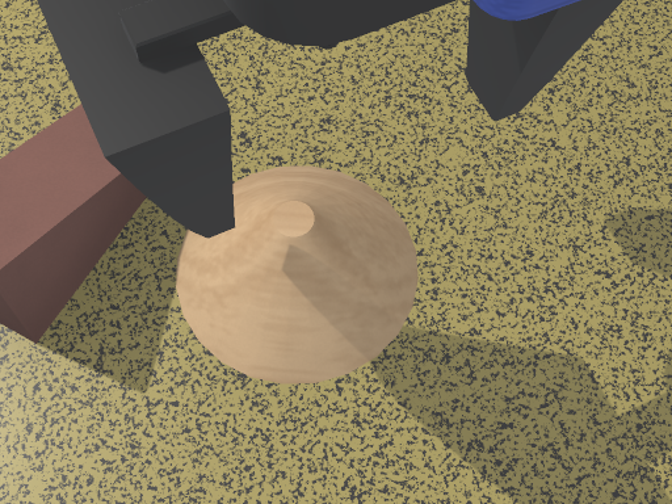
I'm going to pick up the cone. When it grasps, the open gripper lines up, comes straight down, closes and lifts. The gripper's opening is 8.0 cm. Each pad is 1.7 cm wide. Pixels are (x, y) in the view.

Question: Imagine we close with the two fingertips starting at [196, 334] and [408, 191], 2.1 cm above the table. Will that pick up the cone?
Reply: No.
